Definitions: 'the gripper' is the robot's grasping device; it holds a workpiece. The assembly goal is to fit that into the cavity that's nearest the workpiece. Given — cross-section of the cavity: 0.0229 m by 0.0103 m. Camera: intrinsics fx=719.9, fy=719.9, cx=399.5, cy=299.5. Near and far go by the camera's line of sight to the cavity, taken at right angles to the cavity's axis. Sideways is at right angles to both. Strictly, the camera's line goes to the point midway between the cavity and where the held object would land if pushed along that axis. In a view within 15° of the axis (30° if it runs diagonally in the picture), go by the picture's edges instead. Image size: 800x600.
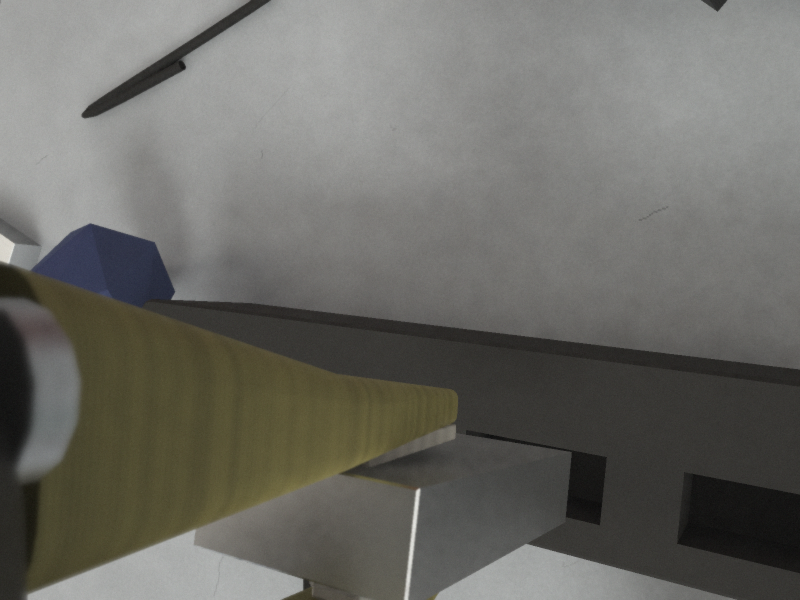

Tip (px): [491, 472]
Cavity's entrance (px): [529, 475]
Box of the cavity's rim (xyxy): [460, 429, 606, 525]
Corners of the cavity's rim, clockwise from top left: [466, 429], [606, 457], [599, 525], [460, 491]
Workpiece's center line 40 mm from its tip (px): [335, 510]
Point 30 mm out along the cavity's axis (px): [450, 520]
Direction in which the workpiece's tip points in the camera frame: [0.46, 0.12, 0.88]
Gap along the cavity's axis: 15 mm
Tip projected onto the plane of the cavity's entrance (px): [527, 454]
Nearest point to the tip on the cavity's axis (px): [494, 495]

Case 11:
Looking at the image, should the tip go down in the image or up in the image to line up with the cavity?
Down

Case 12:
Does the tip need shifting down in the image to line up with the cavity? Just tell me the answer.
Yes

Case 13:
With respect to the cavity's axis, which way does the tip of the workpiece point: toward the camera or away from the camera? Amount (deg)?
Away, 3°

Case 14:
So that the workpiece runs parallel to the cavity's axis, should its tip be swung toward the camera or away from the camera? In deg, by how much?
Toward, 3°

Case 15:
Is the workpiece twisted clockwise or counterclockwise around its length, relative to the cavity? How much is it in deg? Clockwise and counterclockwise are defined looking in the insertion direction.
Counterclockwise, 2°

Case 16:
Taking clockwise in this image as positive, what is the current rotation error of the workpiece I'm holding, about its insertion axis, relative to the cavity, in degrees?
-2°
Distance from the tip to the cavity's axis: 3 mm
